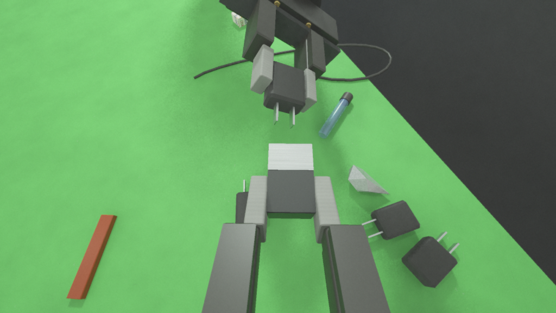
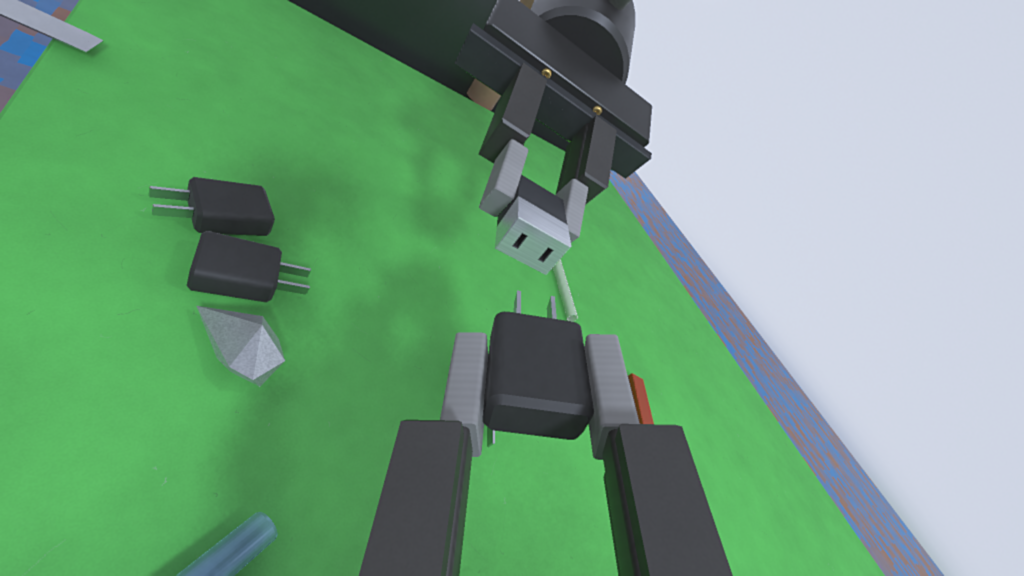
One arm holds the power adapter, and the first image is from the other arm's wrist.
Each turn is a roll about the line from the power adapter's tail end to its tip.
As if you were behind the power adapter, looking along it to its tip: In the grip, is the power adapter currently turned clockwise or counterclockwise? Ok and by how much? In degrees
Clockwise, 11°
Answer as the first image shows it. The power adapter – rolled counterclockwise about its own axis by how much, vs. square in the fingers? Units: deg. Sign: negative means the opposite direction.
11
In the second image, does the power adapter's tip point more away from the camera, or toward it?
Away
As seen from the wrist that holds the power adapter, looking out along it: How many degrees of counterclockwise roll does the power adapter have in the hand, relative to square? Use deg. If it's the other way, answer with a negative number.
-11
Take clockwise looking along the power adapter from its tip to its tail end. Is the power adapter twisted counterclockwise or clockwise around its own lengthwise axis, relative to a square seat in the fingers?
Counterclockwise
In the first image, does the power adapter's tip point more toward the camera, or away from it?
Toward
